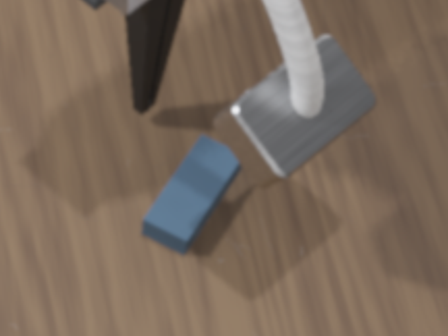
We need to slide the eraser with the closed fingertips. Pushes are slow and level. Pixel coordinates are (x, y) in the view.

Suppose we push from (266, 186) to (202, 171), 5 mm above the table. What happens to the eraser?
It slides, and turns counterclockwise by about 30° (seen from above).
